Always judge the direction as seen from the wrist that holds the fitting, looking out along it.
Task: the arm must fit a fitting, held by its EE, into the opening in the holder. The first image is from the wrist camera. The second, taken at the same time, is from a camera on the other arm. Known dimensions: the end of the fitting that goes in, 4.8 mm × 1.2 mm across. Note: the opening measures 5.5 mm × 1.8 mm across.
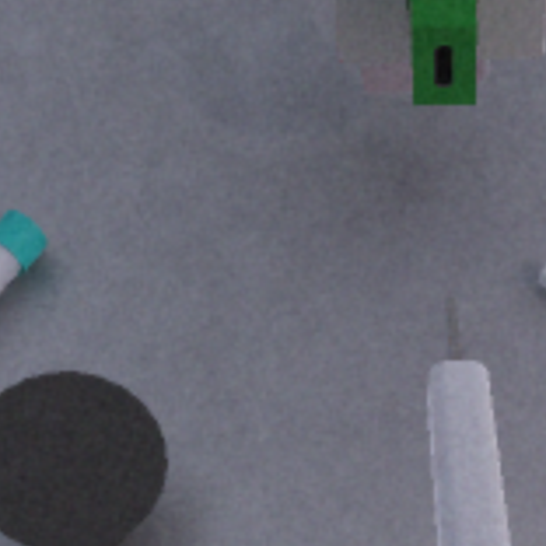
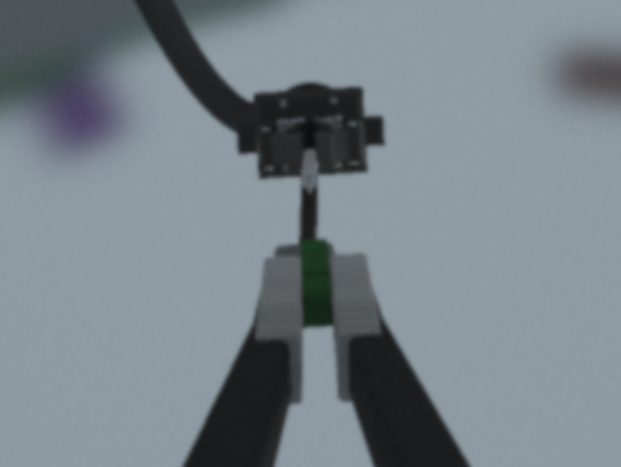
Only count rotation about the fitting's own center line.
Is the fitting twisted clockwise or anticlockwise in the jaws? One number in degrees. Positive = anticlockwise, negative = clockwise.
-1
